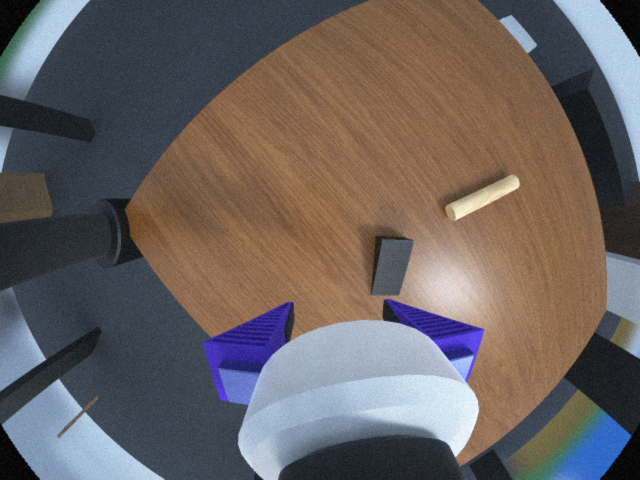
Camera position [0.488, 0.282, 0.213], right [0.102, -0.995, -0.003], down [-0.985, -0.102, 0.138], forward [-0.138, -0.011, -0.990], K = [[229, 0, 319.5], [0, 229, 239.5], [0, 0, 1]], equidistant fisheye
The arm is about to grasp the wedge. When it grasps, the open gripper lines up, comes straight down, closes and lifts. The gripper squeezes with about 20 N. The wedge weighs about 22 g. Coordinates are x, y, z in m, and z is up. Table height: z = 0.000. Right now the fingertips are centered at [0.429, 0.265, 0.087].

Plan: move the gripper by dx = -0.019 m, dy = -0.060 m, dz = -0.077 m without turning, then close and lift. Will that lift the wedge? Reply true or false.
false

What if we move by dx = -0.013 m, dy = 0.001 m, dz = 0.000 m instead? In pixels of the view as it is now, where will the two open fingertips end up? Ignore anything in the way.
[290, 328] and [376, 326]

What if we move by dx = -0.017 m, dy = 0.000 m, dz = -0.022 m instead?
[296, 318] and [370, 316]
